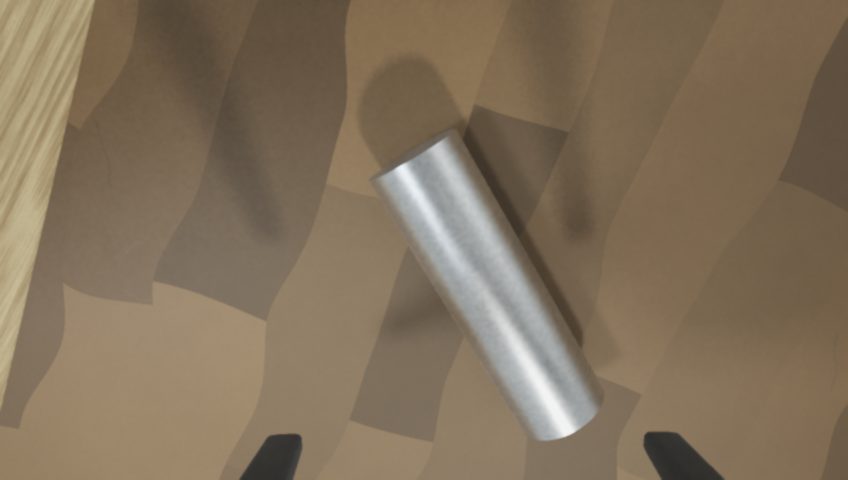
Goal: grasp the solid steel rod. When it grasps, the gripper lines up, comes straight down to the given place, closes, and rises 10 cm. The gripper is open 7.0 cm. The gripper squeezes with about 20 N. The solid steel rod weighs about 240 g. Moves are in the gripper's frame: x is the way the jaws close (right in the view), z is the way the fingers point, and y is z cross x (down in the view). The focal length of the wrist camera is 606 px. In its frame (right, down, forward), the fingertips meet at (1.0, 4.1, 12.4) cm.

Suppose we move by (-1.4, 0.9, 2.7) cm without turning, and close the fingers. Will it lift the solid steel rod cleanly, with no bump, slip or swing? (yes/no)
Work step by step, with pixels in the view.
Open fingertips: (269, 414) and (548, 412)
Their height above the table: 1.3 cm
Way in: a finger hits the solid steel rod at (571, 431).
Answer: no
